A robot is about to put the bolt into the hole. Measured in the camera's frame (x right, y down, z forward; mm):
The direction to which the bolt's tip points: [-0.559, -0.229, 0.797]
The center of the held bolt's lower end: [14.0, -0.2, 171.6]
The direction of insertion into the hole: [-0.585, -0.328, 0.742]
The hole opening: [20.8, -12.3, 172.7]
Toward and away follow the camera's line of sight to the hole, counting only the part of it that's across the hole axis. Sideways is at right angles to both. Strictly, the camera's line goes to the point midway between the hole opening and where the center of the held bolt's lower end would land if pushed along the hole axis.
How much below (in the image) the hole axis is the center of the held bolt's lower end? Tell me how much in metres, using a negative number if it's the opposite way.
0.014

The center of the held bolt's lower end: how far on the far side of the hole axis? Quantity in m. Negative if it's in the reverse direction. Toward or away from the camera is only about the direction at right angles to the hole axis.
-0.002

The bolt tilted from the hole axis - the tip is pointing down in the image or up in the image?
Down

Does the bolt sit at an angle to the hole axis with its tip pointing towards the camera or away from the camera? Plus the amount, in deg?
5° away
